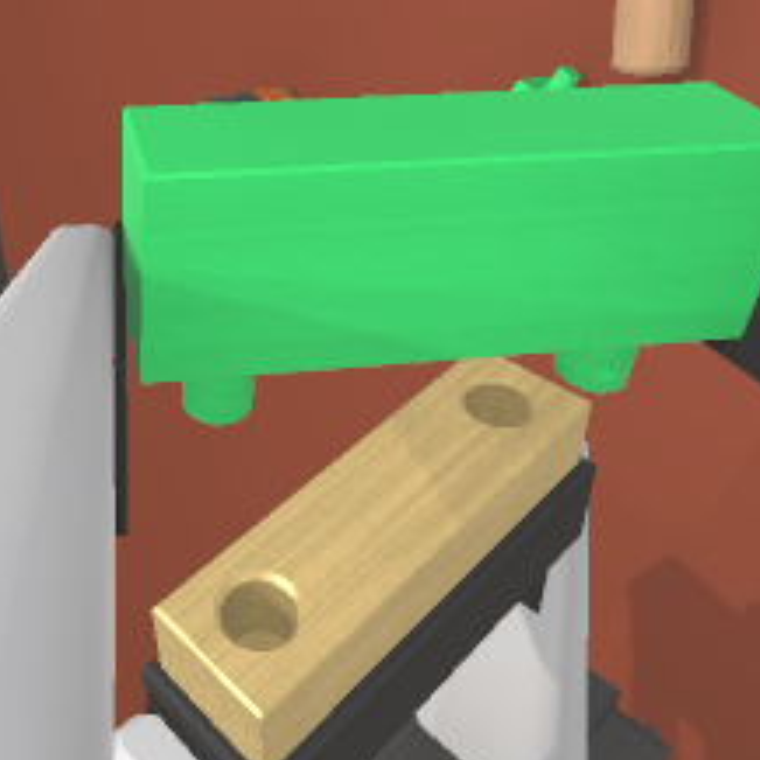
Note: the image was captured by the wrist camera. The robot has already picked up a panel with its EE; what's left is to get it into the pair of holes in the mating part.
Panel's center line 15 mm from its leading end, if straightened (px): (414, 271)
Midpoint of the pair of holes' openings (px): (390, 494)
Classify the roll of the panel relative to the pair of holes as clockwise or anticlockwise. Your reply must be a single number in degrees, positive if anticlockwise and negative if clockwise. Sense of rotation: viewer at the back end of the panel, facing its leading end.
-31.6
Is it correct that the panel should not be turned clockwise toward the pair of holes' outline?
Yes
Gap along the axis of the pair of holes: 1.2 cm
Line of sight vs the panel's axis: 51.7 degrees
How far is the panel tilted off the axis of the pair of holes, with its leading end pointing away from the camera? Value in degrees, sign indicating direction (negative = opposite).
-4.2
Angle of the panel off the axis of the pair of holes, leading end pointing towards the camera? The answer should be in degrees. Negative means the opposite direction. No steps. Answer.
4.2
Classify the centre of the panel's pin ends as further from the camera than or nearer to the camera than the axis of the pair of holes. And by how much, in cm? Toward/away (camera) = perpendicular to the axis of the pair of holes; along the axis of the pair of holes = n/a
0.4 cm further
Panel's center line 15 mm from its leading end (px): (431, 266)
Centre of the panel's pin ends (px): (406, 389)
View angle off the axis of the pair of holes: 41.1 degrees
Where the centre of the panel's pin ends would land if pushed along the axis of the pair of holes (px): (401, 471)
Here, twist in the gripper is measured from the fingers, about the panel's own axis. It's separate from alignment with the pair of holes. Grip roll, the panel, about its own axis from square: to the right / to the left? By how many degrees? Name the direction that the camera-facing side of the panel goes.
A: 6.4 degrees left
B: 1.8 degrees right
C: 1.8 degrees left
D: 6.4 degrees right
D
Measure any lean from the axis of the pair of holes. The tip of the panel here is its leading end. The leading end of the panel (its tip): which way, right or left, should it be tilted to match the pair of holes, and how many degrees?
Right, 5.8°
